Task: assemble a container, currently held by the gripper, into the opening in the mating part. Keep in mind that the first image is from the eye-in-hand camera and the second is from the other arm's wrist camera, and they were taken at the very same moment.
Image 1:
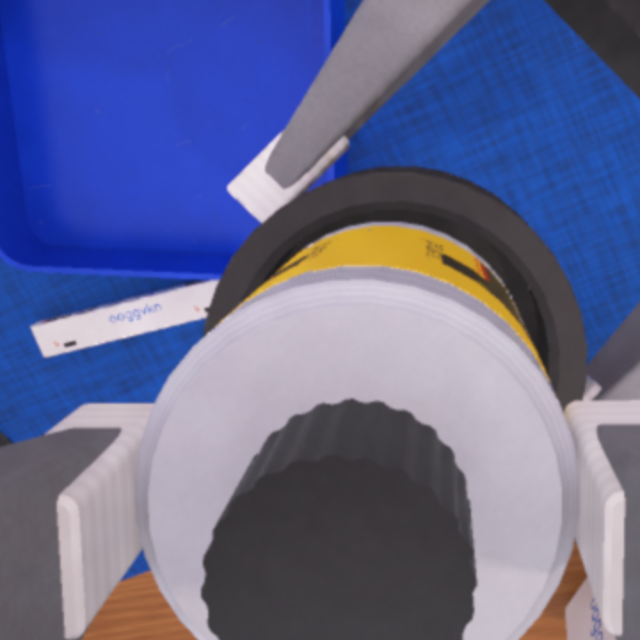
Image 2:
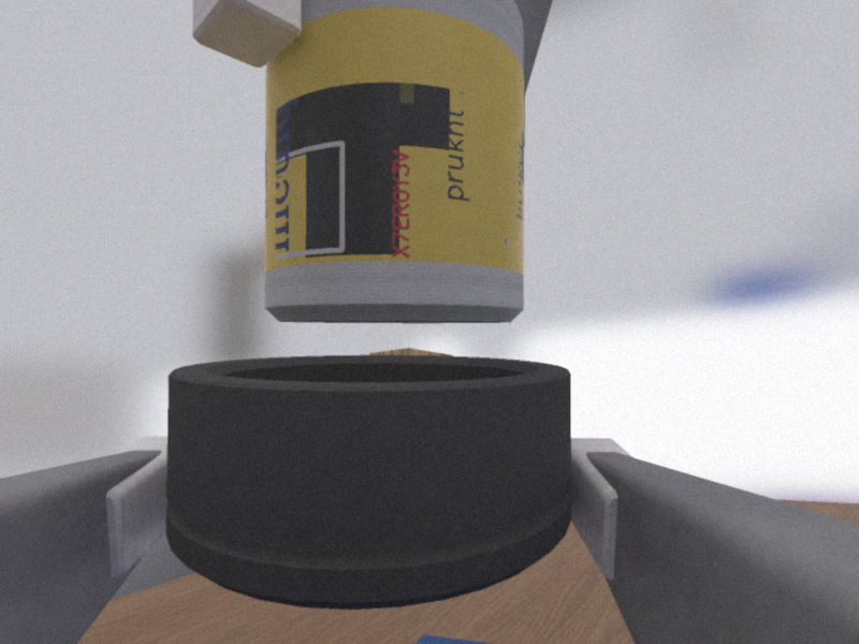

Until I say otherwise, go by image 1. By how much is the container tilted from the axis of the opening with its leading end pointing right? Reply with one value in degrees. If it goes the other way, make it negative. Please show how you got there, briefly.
Leading end at [388, 354]
50 mm back along its center line: [353, 518]
If it were straight, that would be at [350, 518]
The difference has a component of 2.8 px right
At about 11.24 px/mm, that's 2.8 / 11.24 = 0.2 mm
Its rear end leans asin(0.2 / 50) = 0° that way
Answer: 0
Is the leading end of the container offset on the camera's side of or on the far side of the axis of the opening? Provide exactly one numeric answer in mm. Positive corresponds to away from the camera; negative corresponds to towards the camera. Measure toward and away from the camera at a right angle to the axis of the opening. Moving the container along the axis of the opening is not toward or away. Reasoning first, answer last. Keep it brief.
Image 1: leading end at [388, 354], opening at [394, 365]
Image 2: leading end at [396, 322], opening at [379, 364]
Let g be the gap along the axis, d the offset away from image 1's camera, and s the offset to the right in image 1
s ≈ -1.3 mm
In image 1 it looks -1.5 mm out along the axis: 0.31 g + 0.95 d + 0.02 s = -1.5
In image 2 it looks 7.1 mm out along the axis: 1.0 g + 0.07 d - 0.03 s = 7.1
Solving: g = 7.3 mm, d = -3.9 mm
Answer: -3.9
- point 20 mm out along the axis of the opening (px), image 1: [385, 409]
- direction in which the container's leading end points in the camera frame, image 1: [-0.01, -0.11, 0.99]
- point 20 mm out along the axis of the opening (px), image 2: [380, 249]
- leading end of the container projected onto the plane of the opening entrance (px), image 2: [396, 365]
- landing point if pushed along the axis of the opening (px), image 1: [391, 341]
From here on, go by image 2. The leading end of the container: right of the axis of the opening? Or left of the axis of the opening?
right
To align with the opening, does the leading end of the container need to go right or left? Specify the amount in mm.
2.9 mm left
